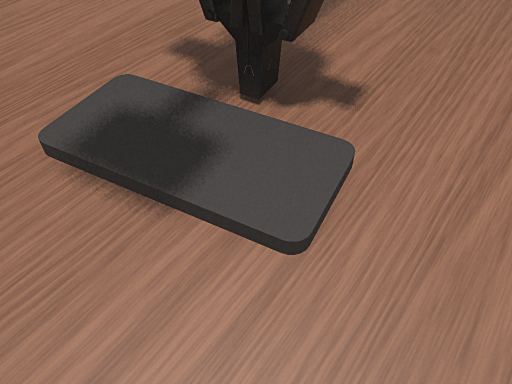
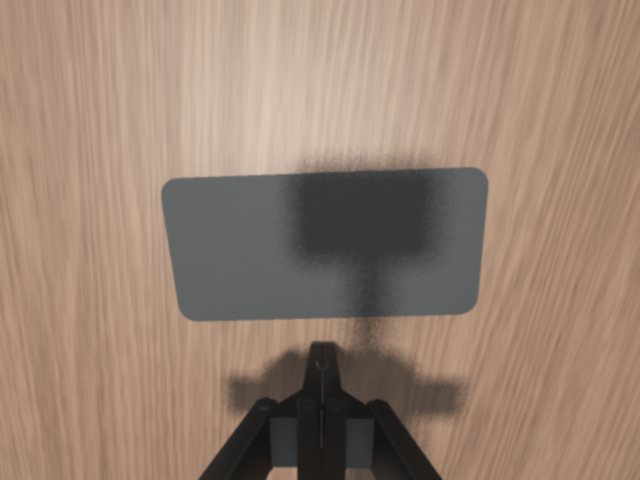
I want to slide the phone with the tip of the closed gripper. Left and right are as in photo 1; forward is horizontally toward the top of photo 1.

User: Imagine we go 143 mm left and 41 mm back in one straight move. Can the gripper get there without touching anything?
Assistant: No
